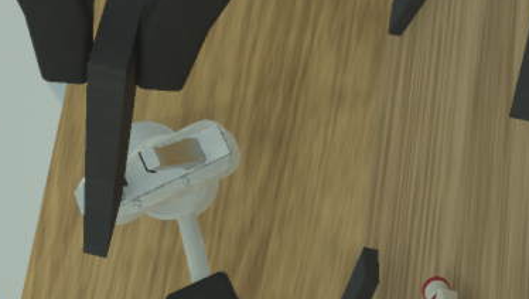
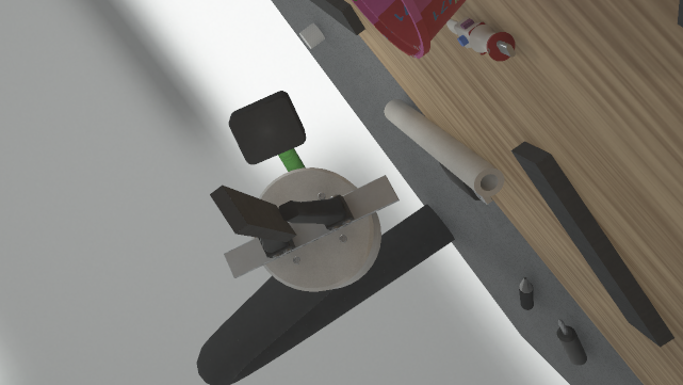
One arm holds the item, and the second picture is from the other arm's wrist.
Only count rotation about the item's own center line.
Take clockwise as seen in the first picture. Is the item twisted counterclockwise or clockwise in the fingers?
clockwise

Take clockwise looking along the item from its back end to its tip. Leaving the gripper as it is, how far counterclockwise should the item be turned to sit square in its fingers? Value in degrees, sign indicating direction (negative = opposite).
+9.5

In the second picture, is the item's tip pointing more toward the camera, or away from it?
toward
